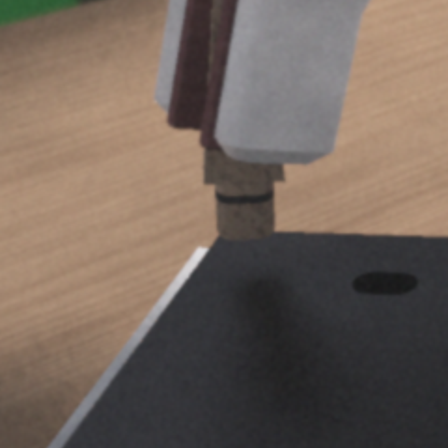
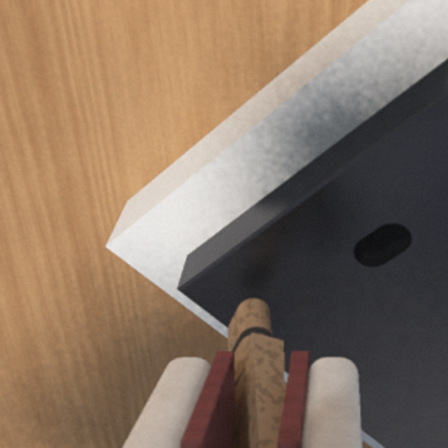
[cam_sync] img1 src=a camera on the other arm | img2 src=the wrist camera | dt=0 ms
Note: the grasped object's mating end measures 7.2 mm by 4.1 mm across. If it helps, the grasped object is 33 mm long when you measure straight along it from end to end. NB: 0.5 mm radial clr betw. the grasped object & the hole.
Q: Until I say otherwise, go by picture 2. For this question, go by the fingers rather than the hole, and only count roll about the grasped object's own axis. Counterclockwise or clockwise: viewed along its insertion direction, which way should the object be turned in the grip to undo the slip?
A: It should be turned counterclockwise in the grip.
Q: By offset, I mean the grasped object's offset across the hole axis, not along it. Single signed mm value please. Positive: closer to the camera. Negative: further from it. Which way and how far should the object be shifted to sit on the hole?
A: 10
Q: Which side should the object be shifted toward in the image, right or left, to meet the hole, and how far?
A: Right, 17 mm
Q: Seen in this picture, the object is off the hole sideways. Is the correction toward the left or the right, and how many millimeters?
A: Toward the right, 17 mm
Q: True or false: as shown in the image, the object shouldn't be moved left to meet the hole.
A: True
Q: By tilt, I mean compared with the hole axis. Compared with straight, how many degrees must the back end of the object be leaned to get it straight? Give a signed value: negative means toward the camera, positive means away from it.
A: +4°
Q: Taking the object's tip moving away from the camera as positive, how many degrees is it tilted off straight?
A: 4°
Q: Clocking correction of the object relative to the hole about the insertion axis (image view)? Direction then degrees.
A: CW 22 deg
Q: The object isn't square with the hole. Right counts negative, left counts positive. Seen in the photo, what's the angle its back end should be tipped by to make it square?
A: 10°
